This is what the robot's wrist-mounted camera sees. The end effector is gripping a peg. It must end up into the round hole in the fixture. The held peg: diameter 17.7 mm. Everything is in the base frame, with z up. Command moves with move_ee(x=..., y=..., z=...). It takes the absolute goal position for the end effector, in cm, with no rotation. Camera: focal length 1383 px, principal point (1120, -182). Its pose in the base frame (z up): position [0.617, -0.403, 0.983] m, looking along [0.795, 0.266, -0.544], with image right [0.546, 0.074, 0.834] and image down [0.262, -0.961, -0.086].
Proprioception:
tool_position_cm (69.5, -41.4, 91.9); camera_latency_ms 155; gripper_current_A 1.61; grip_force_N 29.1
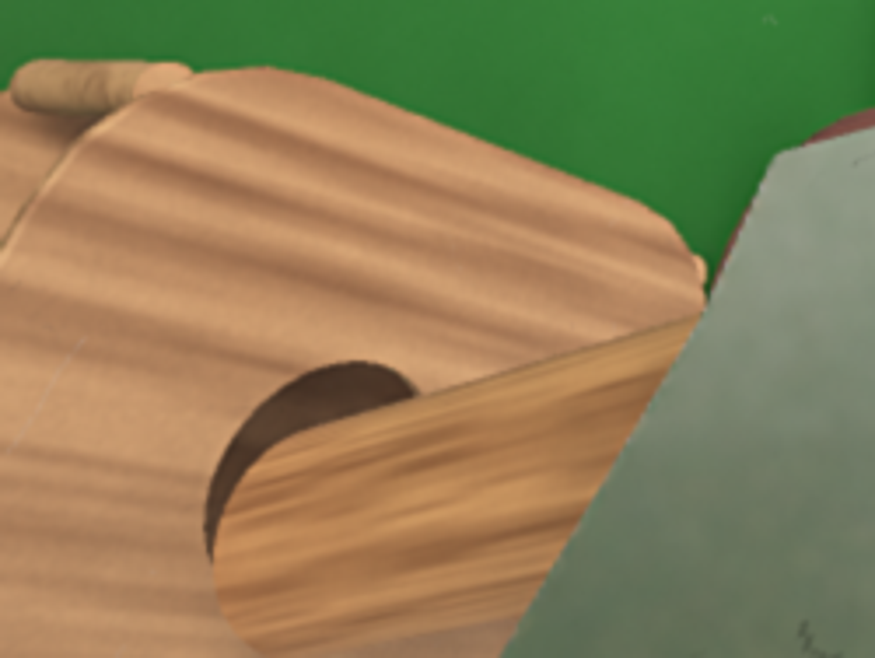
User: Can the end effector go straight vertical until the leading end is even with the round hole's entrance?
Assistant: move_ee(x=69.5, y=-41.4, z=91.0)

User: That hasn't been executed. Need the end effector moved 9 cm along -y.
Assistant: move_ee(x=69.5, y=-50.4, z=91.9)
